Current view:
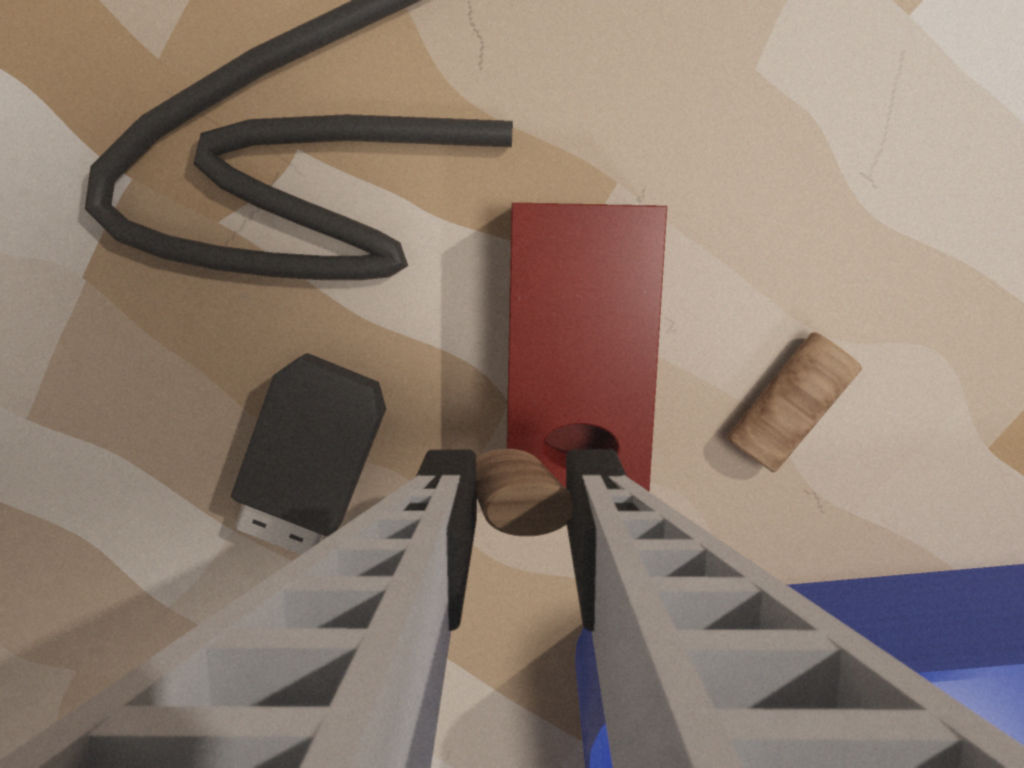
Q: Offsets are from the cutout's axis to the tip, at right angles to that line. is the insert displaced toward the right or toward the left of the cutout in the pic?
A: toward the left

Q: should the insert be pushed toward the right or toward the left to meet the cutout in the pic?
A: toward the right

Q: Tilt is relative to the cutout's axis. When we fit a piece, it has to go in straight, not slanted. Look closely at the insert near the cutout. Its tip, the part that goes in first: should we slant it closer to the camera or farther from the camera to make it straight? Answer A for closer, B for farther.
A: A

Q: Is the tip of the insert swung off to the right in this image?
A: No.

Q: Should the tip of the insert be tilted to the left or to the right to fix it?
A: The tip should be tilted to the right.

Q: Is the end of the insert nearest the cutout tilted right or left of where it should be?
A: left
